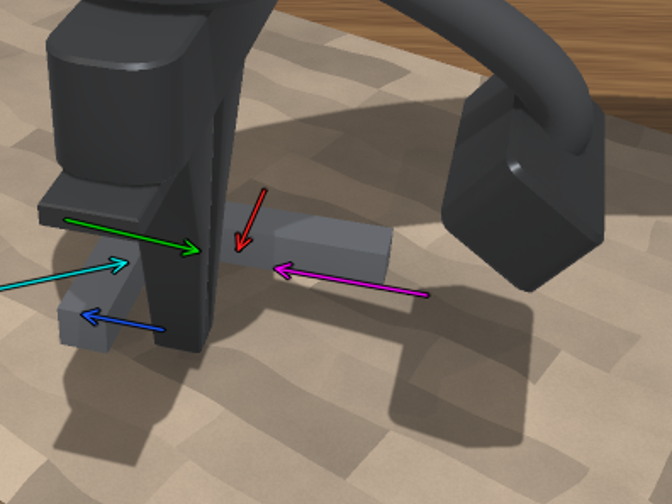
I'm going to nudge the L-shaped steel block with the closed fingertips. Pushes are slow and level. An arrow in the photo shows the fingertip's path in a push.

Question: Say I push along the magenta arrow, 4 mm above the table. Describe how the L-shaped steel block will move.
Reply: It slides along with almost no turn.
